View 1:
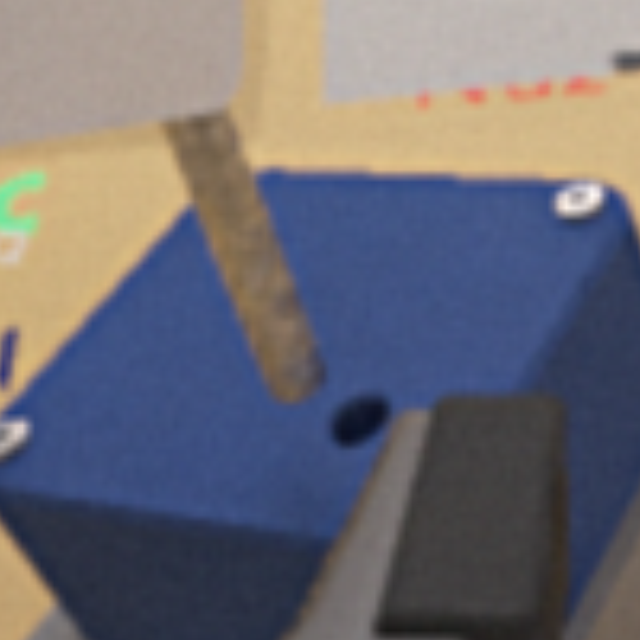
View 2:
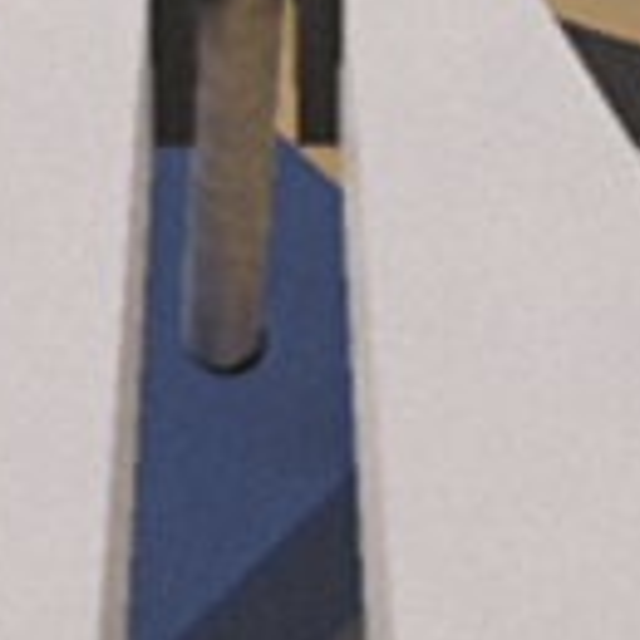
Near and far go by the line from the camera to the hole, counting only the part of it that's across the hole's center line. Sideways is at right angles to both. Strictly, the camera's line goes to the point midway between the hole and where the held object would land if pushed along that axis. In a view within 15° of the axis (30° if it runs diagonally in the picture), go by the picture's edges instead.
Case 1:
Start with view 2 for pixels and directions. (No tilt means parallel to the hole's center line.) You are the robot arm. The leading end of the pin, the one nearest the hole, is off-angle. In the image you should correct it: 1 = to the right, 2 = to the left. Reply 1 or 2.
1
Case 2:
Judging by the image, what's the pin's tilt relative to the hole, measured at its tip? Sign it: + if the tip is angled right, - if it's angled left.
-3°
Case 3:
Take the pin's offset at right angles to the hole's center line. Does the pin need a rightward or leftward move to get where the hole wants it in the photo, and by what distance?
Rightward, 0.6 mm
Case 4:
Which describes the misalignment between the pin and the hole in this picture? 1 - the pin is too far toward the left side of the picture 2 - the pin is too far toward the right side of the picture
1
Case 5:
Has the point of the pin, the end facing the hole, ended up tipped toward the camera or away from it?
Toward the camera
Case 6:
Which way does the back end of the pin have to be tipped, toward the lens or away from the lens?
Toward the lens
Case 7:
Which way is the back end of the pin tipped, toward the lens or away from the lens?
Away from the lens
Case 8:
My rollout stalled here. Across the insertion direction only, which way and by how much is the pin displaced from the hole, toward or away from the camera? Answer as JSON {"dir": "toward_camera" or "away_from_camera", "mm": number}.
{"dir": "toward_camera", "mm": 2.9}
